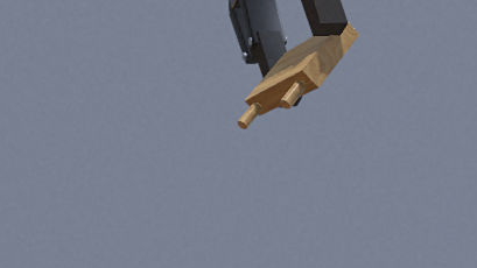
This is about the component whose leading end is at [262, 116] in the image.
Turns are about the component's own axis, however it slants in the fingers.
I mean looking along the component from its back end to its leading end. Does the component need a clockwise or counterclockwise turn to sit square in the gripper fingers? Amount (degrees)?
clockwise, 19°

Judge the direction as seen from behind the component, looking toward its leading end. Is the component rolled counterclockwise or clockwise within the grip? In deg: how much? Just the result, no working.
counterclockwise, 19°
